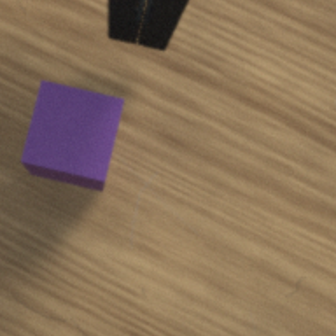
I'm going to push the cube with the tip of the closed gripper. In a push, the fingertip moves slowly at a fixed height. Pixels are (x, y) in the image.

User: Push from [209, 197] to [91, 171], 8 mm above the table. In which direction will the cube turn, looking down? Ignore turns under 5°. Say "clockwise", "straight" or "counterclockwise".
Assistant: clockwise

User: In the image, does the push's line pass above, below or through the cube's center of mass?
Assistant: Below it

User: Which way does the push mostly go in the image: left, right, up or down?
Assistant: left
